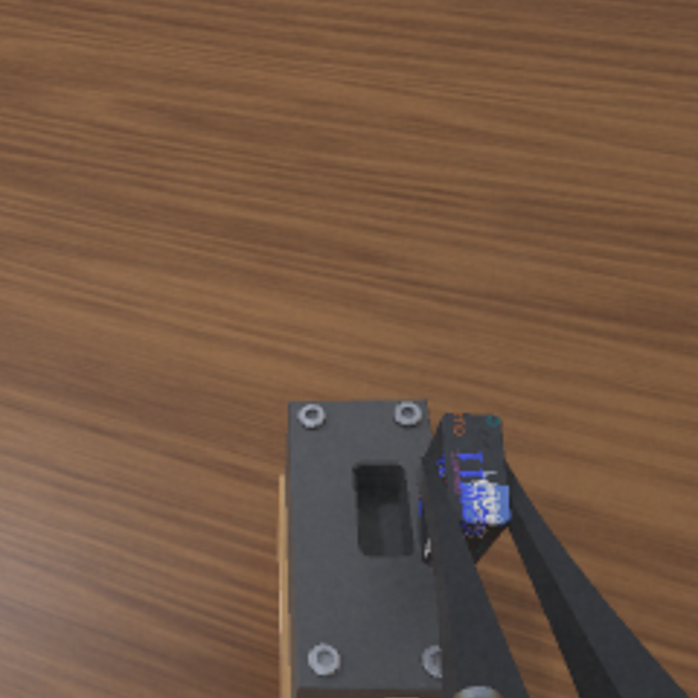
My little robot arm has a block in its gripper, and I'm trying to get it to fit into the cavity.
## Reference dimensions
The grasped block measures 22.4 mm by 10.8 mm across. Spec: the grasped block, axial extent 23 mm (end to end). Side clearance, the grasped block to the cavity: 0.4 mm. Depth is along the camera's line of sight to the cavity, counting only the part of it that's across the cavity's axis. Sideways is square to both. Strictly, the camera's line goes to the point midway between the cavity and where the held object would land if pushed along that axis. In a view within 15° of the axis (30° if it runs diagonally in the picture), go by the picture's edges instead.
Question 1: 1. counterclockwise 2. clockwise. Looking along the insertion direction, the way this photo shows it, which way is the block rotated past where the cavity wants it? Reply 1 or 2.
2
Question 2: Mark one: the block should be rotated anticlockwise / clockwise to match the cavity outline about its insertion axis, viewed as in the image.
anticlockwise
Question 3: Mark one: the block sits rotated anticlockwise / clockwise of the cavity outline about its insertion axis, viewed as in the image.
clockwise
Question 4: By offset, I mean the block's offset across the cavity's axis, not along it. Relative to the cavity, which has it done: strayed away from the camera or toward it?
toward
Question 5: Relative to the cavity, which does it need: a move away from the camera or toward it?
away
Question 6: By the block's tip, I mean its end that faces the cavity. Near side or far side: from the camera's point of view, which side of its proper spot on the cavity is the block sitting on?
Near side
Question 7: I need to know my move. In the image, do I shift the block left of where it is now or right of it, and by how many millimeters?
Left of it, 12.5 mm
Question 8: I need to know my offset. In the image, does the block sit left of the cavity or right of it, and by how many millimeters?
Right of it, 12.5 mm
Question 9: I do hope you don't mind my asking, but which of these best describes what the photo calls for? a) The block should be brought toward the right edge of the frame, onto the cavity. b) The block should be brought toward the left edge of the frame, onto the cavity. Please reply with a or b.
b
